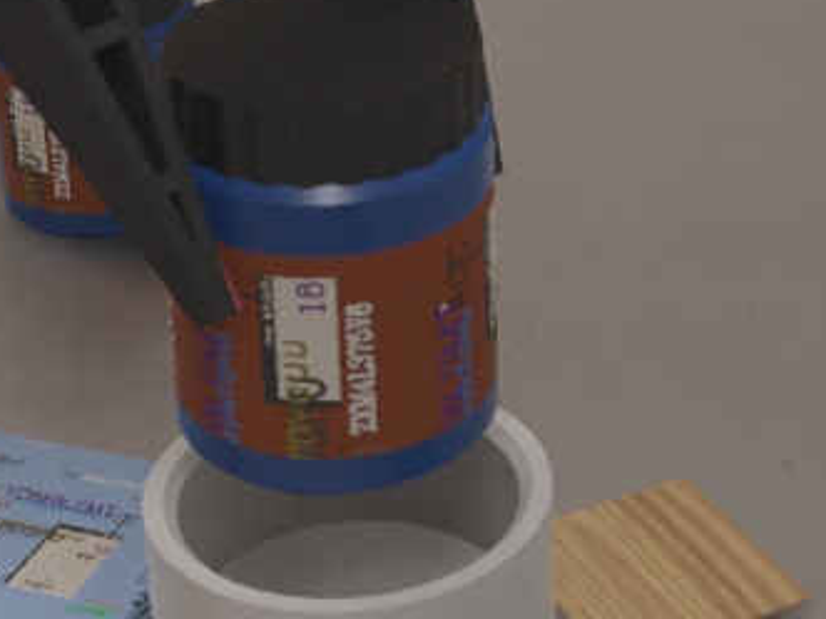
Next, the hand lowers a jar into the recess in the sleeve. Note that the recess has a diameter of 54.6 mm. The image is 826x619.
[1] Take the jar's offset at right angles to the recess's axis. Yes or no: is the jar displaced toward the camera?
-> No
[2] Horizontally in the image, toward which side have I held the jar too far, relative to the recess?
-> The left.
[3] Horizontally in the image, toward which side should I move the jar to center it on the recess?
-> The right.
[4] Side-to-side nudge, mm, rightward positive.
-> 1 mm
